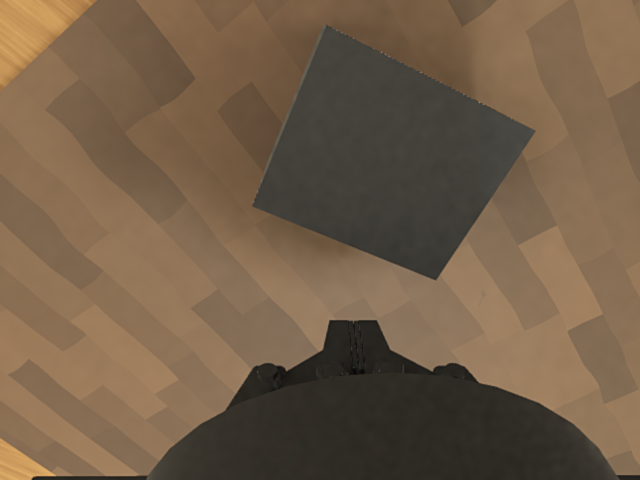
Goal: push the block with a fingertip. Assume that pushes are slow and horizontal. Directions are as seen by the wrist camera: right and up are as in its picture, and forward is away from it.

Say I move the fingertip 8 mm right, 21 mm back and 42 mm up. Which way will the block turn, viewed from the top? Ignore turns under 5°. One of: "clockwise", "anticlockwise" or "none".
anticlockwise

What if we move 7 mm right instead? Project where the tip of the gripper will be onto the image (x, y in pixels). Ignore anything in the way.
(376, 344)
